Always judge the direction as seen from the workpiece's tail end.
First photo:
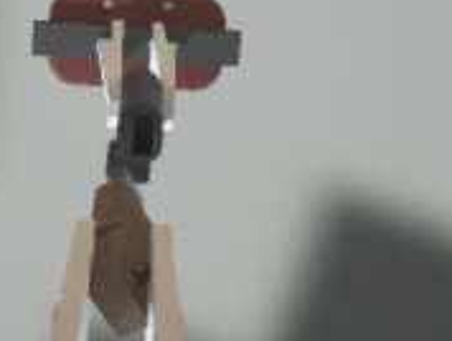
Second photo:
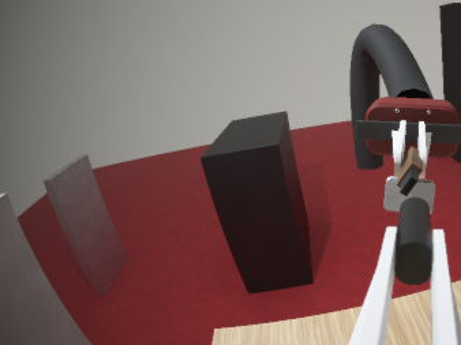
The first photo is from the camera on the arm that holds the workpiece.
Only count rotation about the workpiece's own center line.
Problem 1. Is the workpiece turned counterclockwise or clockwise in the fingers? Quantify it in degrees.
counterclockwise, 31 deg
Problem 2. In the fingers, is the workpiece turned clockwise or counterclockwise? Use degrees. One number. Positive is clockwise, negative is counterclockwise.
-31
